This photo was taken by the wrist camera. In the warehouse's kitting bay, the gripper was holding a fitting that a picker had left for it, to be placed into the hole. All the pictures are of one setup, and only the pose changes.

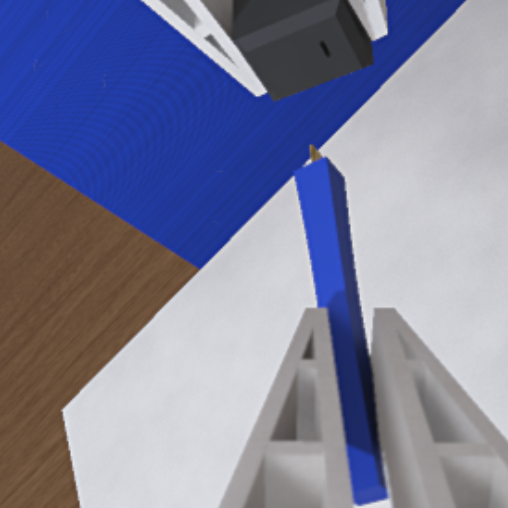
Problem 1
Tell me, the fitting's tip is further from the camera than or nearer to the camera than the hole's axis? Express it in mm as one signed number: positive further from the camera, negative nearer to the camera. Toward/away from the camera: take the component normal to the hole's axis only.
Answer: 2.5
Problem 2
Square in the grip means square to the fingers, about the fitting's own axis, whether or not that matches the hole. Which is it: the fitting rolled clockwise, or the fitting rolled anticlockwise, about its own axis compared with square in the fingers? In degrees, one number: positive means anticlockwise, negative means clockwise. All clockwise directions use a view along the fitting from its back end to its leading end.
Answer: 32
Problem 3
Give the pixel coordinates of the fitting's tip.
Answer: (315, 150)
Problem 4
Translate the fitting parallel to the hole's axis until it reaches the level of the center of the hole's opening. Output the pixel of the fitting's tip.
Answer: (310, 59)
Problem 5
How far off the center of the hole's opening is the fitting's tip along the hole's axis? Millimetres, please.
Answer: 25.5 mm

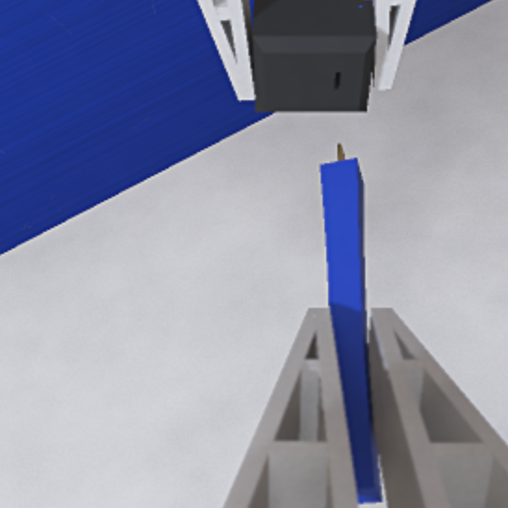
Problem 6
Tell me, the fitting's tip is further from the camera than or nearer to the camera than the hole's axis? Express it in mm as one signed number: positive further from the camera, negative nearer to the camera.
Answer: 3.3
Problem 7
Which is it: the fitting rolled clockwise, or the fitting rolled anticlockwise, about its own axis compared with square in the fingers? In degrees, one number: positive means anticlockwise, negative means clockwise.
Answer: 16
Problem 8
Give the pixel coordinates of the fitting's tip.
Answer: (341, 150)
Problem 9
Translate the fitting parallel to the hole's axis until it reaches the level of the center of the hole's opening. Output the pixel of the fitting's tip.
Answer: (338, 93)
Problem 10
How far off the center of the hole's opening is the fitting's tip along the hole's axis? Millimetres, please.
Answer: 16.4 mm

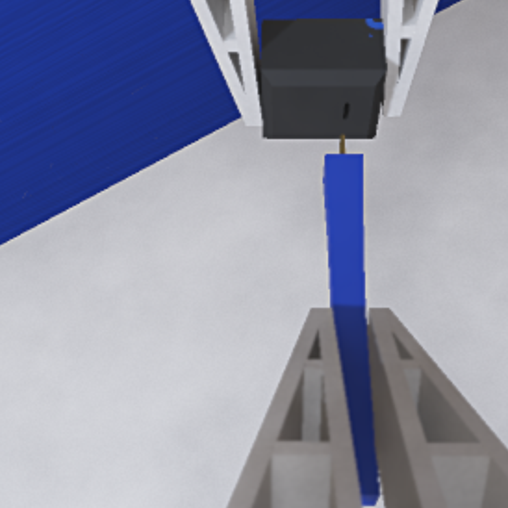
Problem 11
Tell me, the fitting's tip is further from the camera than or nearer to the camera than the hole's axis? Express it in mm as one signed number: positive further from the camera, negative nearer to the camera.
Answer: -1.8
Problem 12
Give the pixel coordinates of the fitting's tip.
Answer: (341, 141)
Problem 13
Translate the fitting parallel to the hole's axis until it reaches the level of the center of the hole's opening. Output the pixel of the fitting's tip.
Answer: (340, 105)
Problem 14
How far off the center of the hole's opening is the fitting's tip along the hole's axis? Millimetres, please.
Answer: 9.4 mm

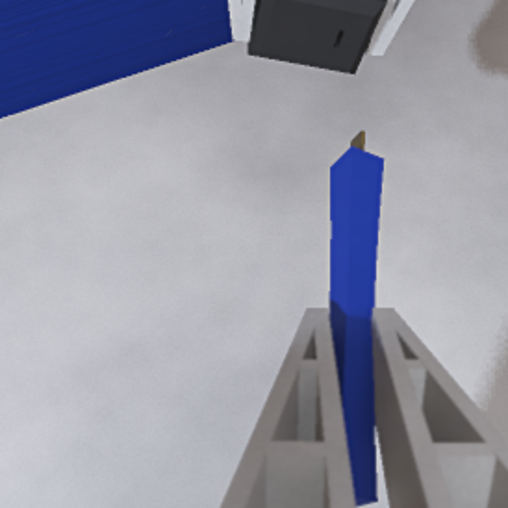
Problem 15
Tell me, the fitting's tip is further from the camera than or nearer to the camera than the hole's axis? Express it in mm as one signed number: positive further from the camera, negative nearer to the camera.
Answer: 1.0
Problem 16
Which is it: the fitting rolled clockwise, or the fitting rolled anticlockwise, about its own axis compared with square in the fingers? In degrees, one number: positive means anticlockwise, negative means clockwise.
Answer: -27
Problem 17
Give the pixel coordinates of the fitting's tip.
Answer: (357, 136)
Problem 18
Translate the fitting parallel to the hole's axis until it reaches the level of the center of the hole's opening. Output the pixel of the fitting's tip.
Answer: (353, 41)
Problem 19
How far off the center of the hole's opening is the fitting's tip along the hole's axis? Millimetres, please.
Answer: 25.8 mm

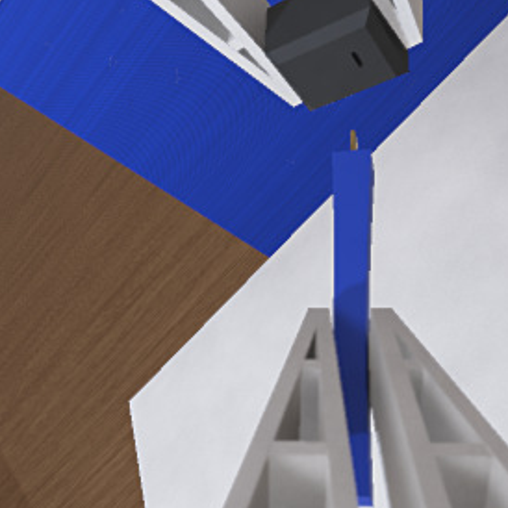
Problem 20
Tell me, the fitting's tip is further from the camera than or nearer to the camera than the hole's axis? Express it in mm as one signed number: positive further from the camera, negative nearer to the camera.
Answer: -1.9
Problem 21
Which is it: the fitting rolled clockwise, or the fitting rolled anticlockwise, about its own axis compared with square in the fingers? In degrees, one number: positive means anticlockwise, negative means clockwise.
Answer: 12
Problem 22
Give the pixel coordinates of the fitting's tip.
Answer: (354, 137)
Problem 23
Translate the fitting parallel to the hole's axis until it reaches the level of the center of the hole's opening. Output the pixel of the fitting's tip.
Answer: (353, 53)
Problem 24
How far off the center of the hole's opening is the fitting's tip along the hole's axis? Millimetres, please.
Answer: 22.4 mm
